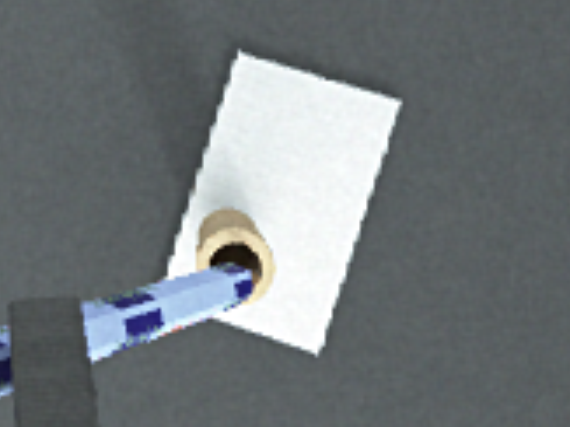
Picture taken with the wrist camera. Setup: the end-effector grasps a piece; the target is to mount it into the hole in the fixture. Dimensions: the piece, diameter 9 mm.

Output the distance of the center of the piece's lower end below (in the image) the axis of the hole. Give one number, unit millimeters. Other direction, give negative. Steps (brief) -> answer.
Leading end at [260, 275], hole at [235, 267]
Gap along the axis ≈ 0.3 mm
Pushed straight in, it lands at [260, 275]
Its miss has a component of 6.8 px toward the bottom of the picture
Scale that way ≈ 4.64 px/mm
Offset = 6.8 / 4.64 = 1.5 mm
So: 1.5
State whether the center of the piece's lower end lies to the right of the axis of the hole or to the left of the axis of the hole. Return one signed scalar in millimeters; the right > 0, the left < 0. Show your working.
Leading end at [260, 275], hole at [235, 267]
Gap along the axis ≈ 0.3 mm
Pushed straight in, it lands at [260, 275]
Its miss has a component of 25.4 px to the right
Scale that way ≈ 4.74 px/mm
Offset = 25.4 / 4.74 = 5.4 mm
So: 5.4
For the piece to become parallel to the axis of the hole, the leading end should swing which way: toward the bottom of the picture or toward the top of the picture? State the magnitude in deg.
1° down
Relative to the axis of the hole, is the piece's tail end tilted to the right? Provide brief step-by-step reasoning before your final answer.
Leading end at [260, 275]
50 mm back along its center line: [168, 305]
If it were straight, that would be at [273, 306]
The difference has a component of 104.7 px to the left
At about 5.75 px/mm, that's 104.7 / 5.75 = 18.2 mm
Its tail end leans asin(18.2 / 50) = 21° that way, so its leading end points to the right
So: No
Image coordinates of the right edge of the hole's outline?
[261, 268]
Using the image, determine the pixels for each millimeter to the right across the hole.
4.7
